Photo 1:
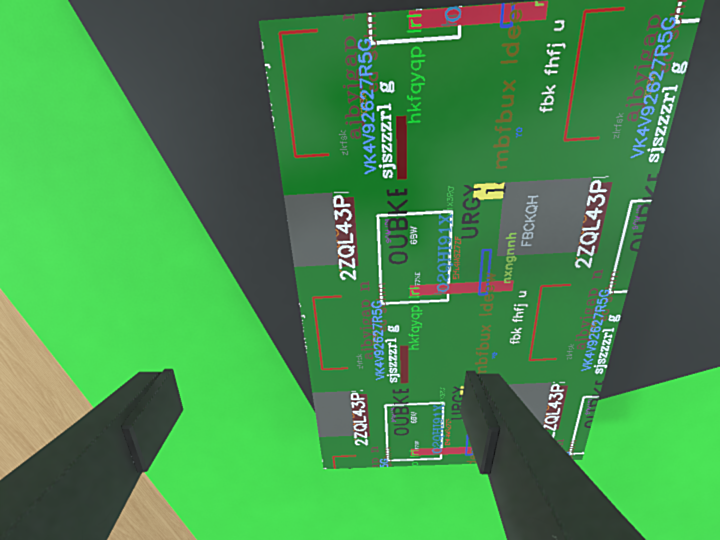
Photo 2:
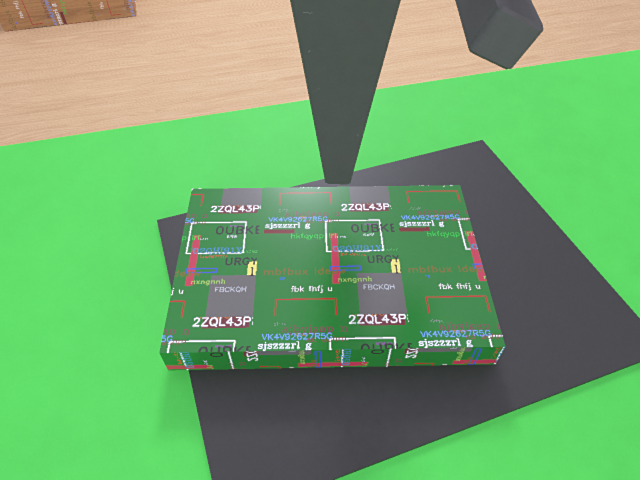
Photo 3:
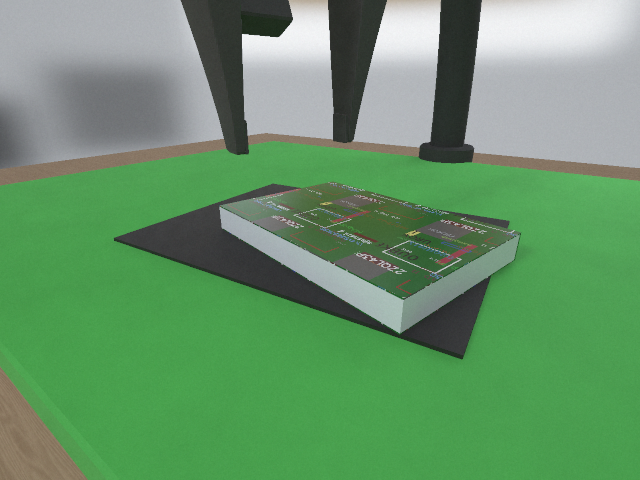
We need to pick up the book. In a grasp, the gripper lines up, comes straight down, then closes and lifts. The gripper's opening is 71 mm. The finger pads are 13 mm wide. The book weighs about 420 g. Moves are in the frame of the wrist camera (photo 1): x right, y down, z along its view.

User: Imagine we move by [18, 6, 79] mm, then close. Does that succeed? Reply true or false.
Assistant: false

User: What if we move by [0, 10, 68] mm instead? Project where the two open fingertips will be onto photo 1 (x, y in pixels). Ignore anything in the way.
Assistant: [256, 362] and [418, 362]

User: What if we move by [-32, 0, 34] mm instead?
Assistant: [135, 356] and [341, 358]

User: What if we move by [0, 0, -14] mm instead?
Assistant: [145, 411] and [481, 413]

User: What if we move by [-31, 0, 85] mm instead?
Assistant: [200, 332] and [348, 332]

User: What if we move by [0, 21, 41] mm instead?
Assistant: [234, 411] and [431, 412]

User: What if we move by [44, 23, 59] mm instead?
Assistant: [357, 398] and [529, 399]
